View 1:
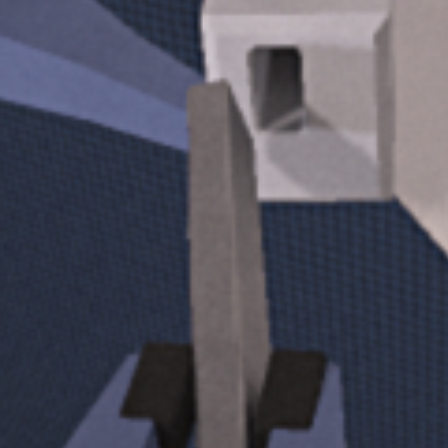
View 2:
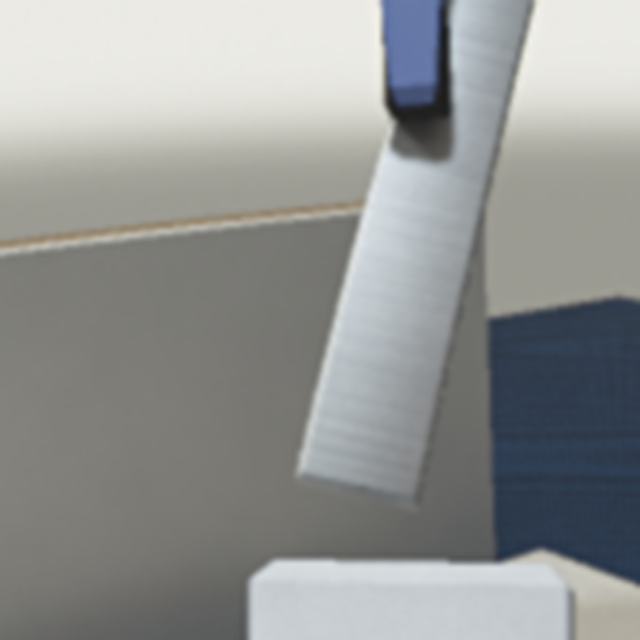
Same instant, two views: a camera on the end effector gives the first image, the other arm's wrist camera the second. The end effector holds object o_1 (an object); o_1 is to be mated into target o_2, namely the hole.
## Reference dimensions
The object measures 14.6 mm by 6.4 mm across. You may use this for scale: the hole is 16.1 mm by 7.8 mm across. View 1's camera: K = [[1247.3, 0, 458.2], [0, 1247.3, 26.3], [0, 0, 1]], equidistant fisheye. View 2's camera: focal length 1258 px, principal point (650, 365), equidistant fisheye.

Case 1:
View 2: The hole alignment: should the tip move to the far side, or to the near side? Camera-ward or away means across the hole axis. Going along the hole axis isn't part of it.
far side
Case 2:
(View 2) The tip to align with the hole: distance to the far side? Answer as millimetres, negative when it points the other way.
8
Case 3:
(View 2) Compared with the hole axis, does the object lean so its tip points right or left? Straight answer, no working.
left
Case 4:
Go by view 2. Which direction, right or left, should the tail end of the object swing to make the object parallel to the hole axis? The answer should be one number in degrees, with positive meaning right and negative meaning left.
-11.0
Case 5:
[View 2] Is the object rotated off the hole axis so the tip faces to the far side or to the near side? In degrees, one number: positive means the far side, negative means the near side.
-5.8
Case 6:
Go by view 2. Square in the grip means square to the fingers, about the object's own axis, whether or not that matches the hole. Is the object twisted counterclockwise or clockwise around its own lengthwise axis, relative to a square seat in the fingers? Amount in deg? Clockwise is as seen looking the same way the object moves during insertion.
10.8 degrees counterclockwise
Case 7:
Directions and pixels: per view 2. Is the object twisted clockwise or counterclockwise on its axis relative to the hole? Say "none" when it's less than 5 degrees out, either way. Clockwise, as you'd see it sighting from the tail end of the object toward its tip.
counterclockwise
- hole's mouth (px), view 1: (278, 92)
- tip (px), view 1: (221, 115)
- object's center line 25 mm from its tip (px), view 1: (227, 241)
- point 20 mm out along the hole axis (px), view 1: (266, 169)
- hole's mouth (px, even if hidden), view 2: (377, 566)
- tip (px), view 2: (356, 493)
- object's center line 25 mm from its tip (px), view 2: (403, 295)
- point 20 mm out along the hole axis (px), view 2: (381, 403)
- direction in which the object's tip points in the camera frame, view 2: [-0.16, 0.93, -0.34]
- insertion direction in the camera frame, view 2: [0.01, 0.98, -0.20]
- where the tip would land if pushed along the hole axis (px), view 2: (355, 562)
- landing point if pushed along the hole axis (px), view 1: (227, 86)
